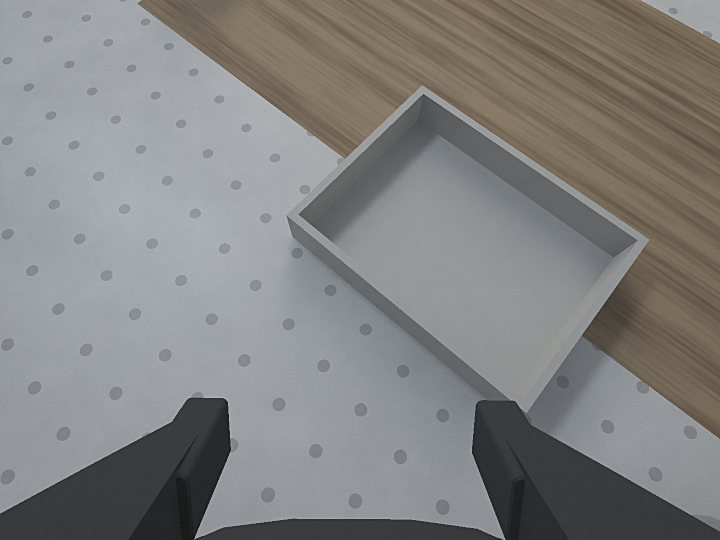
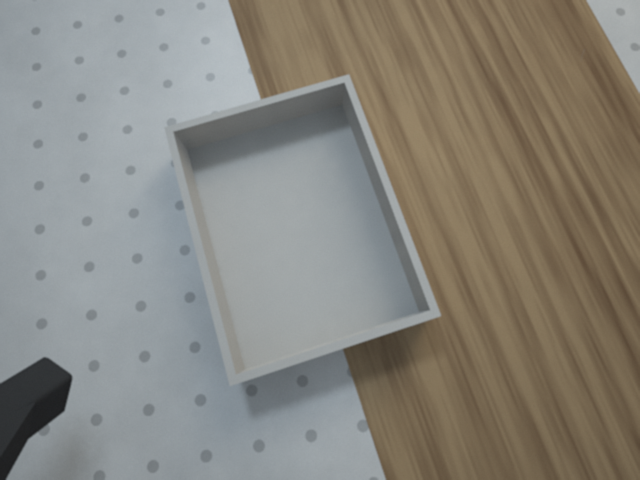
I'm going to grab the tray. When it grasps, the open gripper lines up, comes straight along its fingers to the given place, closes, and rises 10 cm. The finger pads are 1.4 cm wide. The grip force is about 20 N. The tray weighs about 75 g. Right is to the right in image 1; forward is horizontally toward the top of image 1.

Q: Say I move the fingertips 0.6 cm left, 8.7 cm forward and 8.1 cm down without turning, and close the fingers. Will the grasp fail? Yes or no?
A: No

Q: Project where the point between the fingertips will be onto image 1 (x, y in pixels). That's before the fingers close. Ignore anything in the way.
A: (341, 245)

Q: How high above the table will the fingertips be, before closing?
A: 1.4 cm

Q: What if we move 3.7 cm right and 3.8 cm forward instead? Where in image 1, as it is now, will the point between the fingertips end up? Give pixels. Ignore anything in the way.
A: (480, 287)

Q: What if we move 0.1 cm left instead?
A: (349, 426)
